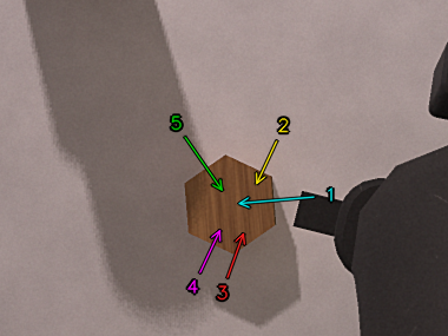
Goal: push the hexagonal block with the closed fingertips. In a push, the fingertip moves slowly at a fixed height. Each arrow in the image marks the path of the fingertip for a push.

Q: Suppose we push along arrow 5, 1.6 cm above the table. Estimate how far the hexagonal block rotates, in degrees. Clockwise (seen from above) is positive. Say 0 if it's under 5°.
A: 0

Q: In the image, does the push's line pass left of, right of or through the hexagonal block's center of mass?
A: Through it

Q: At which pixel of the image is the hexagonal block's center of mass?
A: [231, 204]

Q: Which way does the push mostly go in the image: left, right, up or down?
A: down
